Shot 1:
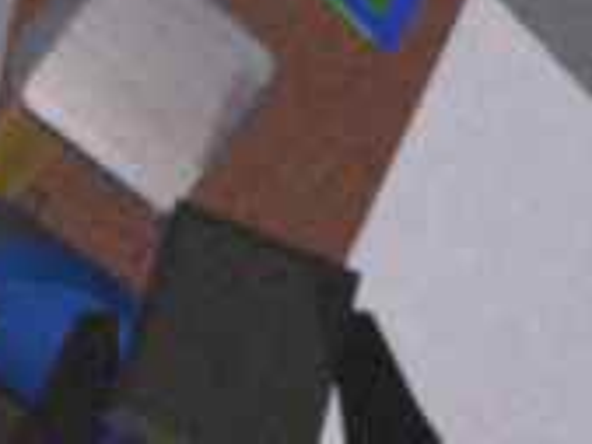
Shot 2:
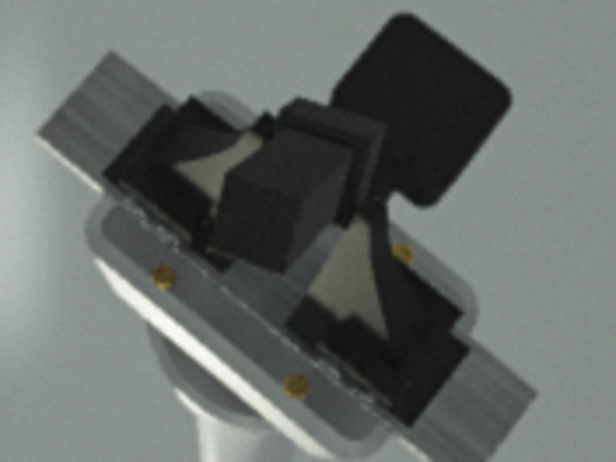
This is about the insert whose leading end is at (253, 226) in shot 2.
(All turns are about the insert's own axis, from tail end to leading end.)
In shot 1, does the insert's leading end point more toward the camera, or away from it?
away

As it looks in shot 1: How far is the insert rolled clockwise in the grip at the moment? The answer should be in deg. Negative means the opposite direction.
20

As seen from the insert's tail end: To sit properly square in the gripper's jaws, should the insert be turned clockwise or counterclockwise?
counterclockwise

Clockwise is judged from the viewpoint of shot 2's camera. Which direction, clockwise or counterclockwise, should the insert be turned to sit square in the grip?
clockwise

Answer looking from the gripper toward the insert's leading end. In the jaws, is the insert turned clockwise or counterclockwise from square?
clockwise
